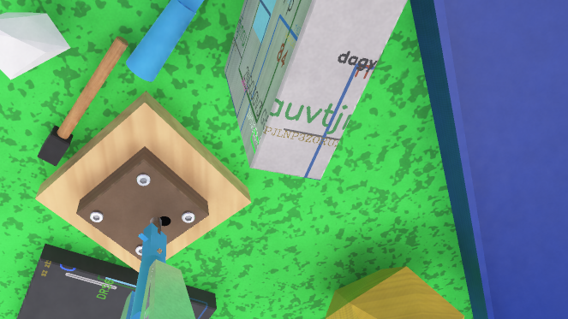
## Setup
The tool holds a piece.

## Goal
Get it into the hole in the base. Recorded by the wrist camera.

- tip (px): (155, 221)
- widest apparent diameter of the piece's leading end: 11 px
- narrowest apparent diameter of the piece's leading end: 10 px
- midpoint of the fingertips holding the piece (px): (153, 284)
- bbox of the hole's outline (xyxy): [158, 216, 170, 226]
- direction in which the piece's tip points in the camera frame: [-0.01, -0.41, 0.91]
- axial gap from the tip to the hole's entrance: 0.7 mm
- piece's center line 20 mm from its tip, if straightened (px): (154, 260)
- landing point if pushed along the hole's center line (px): (156, 220)
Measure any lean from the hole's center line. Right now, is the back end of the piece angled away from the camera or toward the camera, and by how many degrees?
Toward the camera, 10 degrees
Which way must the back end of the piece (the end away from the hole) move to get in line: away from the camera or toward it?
Away from the camera
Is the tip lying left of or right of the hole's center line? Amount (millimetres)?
left, 3.2 mm
